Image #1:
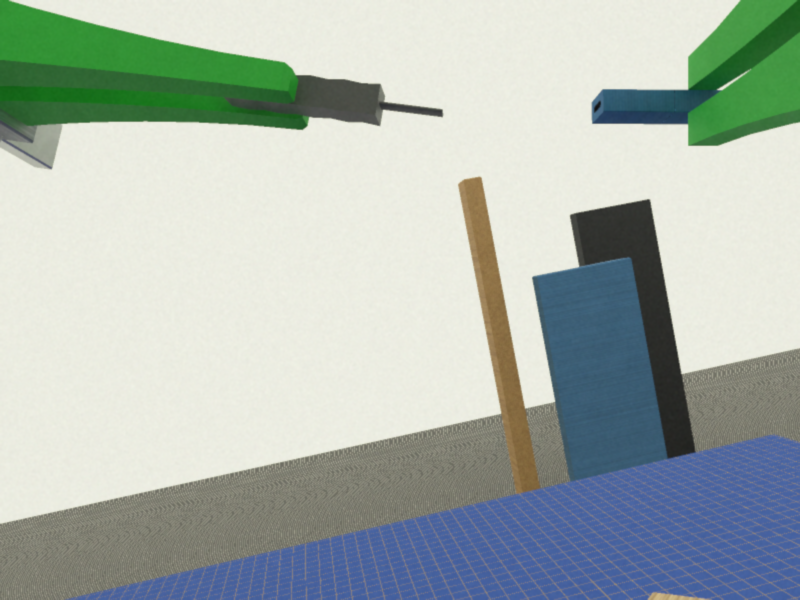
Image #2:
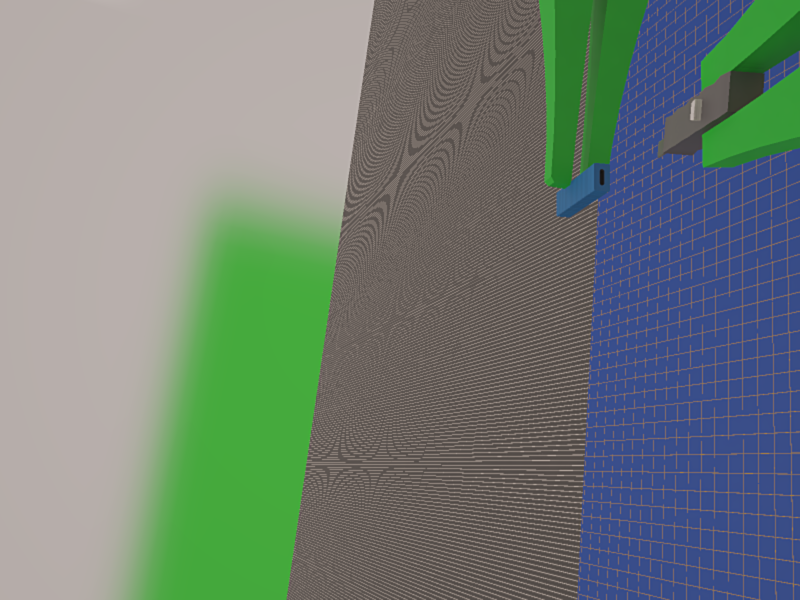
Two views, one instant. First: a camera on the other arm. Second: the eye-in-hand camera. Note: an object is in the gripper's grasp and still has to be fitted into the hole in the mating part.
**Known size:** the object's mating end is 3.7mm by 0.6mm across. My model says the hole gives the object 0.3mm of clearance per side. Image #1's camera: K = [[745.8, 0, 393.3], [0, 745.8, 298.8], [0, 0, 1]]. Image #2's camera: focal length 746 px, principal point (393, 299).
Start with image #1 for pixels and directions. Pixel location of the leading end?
(442, 113)
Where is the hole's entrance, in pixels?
(597, 106)
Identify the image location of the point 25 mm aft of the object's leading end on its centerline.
(313, 97)
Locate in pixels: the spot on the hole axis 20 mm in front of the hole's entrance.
(489, 105)
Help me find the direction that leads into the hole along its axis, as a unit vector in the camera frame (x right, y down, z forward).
[1.00, 0.00, 0.02]
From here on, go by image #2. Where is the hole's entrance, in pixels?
(602, 177)
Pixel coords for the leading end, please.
(659, 149)
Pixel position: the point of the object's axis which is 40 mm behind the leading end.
(740, 95)
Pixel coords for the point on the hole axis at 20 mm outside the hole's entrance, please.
(638, 150)
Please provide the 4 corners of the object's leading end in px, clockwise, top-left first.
(658, 141), (661, 141), (660, 158), (657, 157)
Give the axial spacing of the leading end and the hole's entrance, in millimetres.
28.4 mm
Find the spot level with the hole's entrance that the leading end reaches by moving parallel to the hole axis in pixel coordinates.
(604, 187)
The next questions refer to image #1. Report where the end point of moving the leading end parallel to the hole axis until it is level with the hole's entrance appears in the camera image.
(593, 114)
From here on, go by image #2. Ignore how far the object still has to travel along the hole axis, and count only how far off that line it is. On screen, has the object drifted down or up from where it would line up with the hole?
Down
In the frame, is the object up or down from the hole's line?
It's down from the line in the frame.
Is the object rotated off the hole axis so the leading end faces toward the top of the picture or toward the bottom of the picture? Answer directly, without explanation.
Up
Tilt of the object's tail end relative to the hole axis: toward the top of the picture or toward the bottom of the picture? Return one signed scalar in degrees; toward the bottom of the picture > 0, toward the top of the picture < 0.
+7
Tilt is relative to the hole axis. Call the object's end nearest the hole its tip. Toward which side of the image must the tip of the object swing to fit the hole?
Left
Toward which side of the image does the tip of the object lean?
Right
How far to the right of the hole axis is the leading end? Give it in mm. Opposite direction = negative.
+0.4
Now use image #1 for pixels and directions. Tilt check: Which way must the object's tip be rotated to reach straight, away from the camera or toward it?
The tip must be rotated 10° away from the camera.
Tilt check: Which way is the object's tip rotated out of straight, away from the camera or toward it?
The tip is rotated 10° toward the camera.
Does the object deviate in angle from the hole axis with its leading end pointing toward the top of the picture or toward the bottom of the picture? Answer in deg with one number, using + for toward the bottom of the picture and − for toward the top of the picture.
+6
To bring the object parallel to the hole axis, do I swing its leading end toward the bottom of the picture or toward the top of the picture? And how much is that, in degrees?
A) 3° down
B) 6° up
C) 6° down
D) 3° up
B
